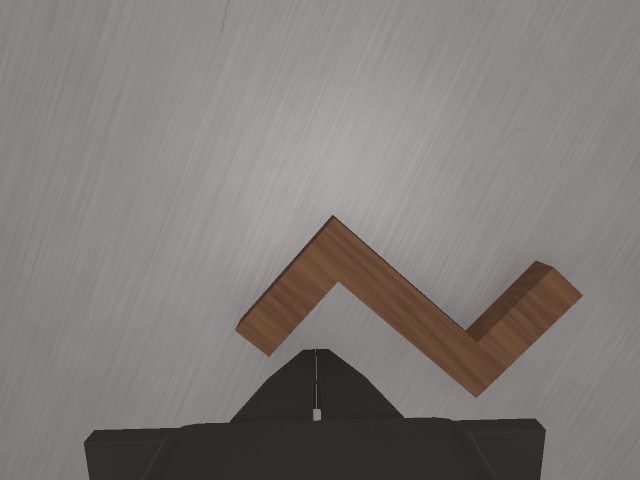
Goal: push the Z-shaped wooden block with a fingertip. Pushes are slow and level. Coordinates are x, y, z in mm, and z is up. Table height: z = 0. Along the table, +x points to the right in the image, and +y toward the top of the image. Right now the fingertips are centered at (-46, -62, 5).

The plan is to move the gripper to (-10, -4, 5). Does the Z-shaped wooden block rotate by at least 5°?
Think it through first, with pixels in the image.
The push goes from (316, 366) to (401, 240).
In the image, it goes mostly up.
The center of mass is at (405, 307).
The push's line passes left of the center of mass.
Pushing up, left of the center of mass, turns it clockwise.
Answer: Yes.
